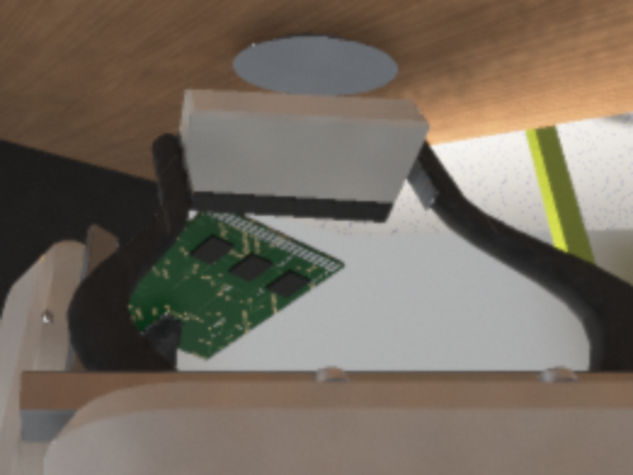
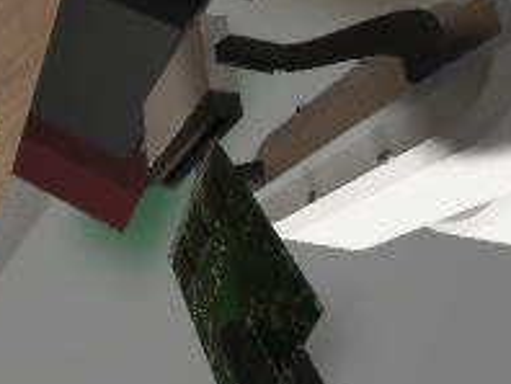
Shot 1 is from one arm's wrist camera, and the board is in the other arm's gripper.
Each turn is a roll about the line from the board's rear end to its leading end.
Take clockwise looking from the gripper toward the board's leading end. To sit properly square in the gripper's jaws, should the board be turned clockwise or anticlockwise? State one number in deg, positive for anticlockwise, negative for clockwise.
9.0
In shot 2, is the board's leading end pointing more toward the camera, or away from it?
Away
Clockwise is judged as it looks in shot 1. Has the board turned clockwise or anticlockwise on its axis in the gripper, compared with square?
Anticlockwise
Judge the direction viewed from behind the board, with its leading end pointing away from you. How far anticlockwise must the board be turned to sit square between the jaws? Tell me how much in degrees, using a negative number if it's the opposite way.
9.0
